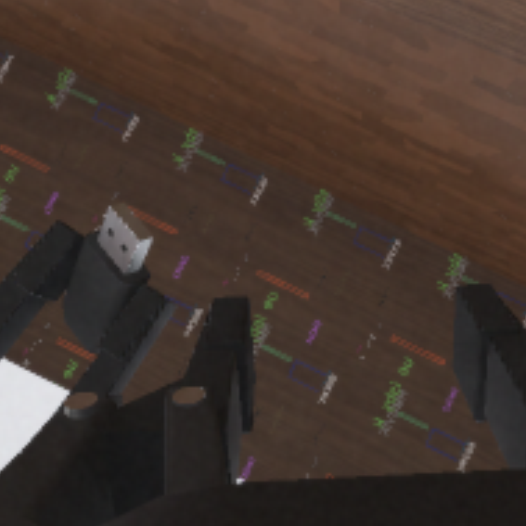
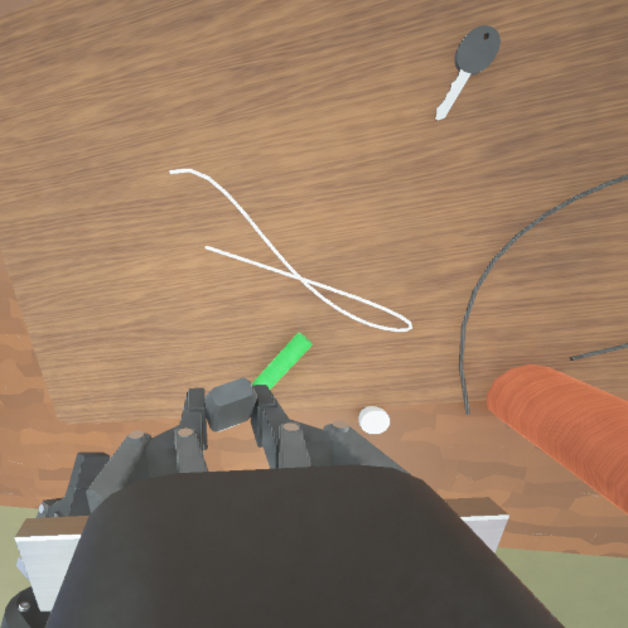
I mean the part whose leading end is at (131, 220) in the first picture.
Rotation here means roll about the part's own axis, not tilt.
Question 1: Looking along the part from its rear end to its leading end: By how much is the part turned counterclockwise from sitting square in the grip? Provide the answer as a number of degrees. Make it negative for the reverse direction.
17

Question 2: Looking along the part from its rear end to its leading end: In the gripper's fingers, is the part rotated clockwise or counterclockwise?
counterclockwise
